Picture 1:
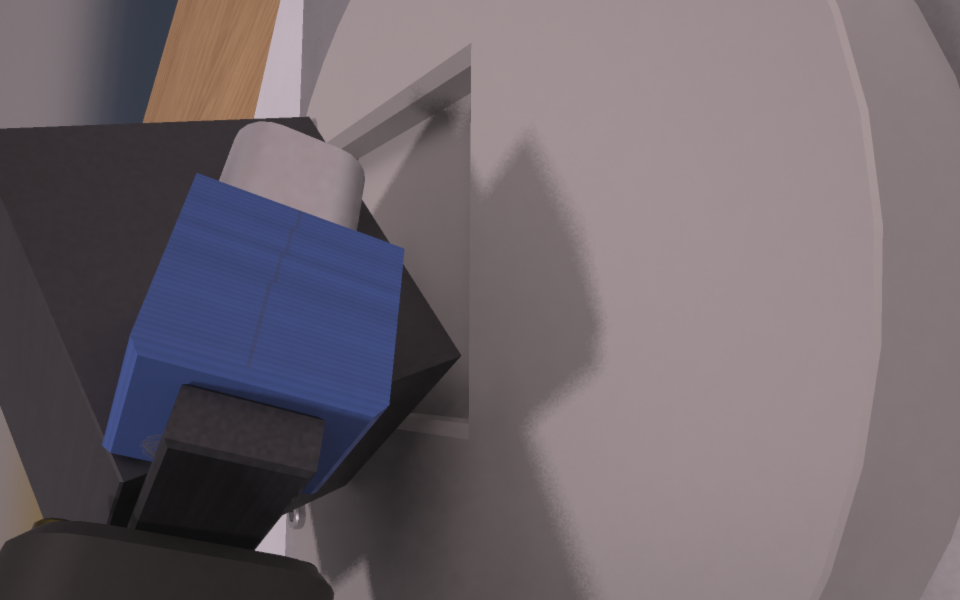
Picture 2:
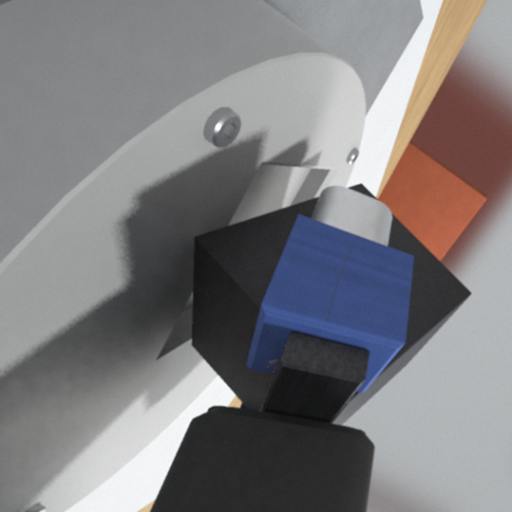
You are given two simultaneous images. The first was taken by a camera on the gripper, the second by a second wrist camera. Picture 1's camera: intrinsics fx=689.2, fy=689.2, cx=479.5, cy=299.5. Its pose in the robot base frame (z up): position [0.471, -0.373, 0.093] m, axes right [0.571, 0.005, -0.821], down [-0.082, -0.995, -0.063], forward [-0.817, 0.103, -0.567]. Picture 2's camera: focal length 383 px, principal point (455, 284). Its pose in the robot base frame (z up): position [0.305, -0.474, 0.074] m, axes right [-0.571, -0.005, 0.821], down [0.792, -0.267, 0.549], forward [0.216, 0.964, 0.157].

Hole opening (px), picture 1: (379, 260)
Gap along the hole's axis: 8.4 mm
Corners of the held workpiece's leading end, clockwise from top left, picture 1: (310, 116), (462, 355), (347, 484), (239, 286)

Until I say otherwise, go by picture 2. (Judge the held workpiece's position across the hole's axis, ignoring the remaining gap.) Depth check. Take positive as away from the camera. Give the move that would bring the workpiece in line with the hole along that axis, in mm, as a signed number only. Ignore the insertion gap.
+10.2

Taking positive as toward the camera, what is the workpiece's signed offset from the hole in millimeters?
+10.2 mm
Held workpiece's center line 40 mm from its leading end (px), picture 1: (88, 379)
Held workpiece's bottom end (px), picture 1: (330, 314)
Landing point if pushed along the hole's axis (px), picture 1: (372, 316)
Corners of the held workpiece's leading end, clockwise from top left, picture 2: (193, 236), (361, 182), (322, 276), (191, 344)
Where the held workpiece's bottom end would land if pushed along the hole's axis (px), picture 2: (251, 246)

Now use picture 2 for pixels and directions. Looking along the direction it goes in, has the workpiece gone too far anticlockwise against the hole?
Yes

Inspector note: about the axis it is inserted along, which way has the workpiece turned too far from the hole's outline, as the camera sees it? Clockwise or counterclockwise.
counterclockwise

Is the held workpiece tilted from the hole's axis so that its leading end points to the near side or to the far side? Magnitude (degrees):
Far side, 12°

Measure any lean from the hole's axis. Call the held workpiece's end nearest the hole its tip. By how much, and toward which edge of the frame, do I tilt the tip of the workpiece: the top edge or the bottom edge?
14° toward the bottom edge

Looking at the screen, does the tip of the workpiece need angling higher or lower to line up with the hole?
Lower

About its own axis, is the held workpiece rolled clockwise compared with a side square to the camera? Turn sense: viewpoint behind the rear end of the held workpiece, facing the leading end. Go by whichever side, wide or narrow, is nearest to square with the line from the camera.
Yes
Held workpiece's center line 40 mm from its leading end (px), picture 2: (368, 360)
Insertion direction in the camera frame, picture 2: [-0.82, -0.55, -0.16]
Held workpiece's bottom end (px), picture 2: (277, 262)
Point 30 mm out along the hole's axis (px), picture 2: (345, 297)
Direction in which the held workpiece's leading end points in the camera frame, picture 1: [0.70, -0.21, 0.68]
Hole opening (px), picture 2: (264, 246)
